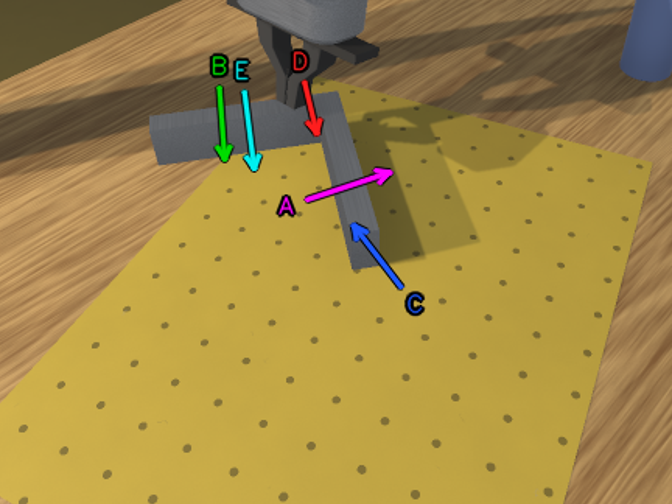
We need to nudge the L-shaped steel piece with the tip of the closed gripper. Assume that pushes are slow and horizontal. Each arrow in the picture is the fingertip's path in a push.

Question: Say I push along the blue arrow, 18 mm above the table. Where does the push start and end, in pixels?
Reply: From [400, 287] to [353, 225]

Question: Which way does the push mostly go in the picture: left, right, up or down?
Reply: up

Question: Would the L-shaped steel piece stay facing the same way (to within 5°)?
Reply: Yes
